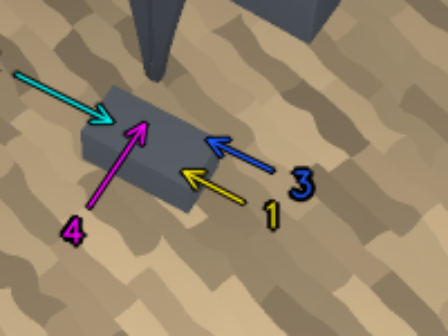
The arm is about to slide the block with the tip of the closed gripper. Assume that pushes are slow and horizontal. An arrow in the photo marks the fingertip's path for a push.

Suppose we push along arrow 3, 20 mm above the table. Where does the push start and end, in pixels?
From [272, 170] to [208, 139]

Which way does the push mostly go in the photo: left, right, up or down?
left

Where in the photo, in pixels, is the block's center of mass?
[150, 149]

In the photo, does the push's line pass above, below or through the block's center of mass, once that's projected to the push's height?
Above it

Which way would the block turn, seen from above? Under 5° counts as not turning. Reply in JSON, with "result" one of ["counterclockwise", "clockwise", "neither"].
{"result": "counterclockwise"}
